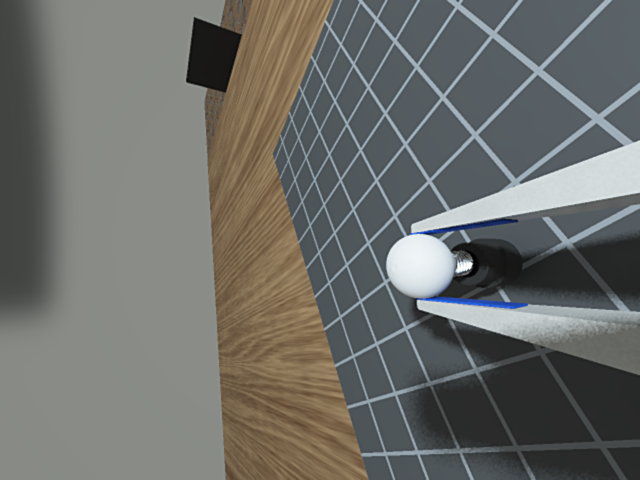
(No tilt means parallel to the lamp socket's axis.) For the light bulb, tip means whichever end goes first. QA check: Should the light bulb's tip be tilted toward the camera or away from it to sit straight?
The tip should be tilted 3° away from the camera.
